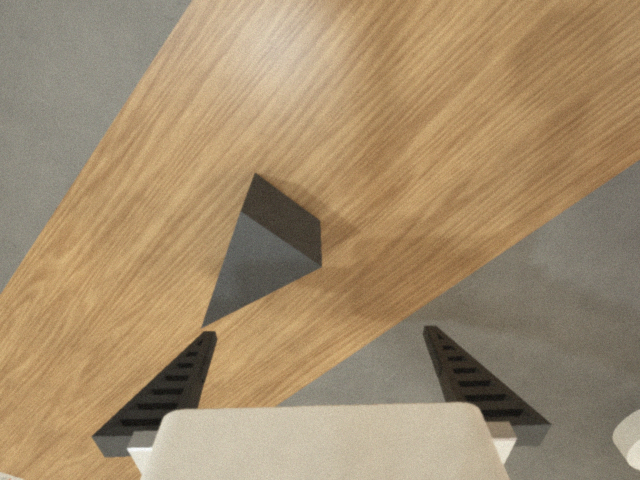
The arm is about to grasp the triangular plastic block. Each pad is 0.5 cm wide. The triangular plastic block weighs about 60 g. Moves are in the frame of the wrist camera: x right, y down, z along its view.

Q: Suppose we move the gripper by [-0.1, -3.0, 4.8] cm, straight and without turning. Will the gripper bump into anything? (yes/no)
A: yes

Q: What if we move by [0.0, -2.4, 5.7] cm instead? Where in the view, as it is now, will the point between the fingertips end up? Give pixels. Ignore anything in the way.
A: [320, 266]

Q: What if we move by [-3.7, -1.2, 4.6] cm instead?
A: [253, 290]

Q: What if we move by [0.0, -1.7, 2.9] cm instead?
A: [320, 283]

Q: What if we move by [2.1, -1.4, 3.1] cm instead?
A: [360, 289]
